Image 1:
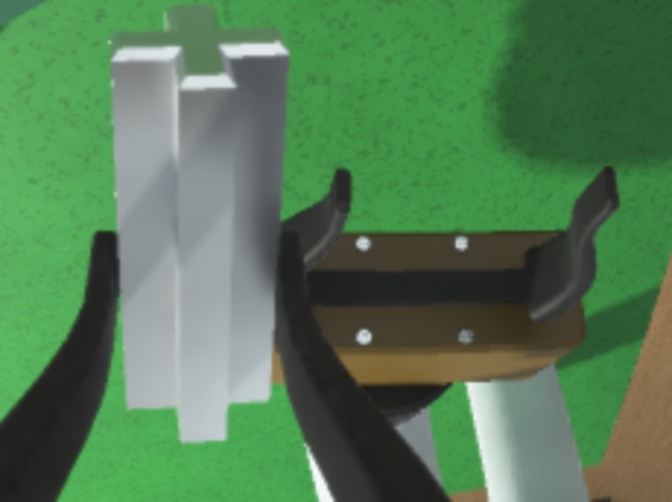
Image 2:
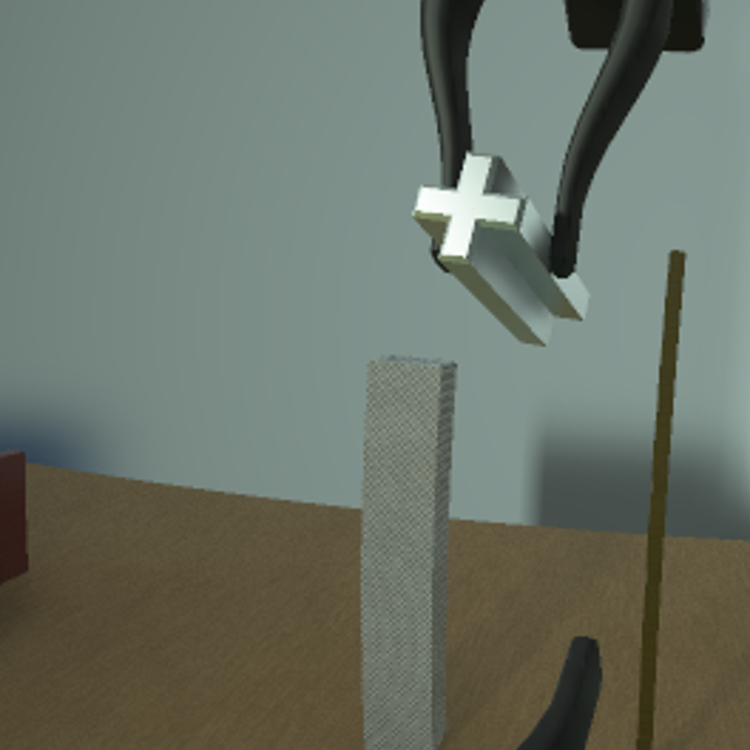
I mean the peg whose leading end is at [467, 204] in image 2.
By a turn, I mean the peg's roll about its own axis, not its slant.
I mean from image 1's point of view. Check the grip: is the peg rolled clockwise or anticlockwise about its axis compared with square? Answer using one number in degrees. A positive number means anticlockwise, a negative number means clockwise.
6
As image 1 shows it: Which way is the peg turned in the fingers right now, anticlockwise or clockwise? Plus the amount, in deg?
6 degrees anticlockwise
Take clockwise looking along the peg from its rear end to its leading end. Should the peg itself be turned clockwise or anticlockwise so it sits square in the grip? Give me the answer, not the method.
Clockwise
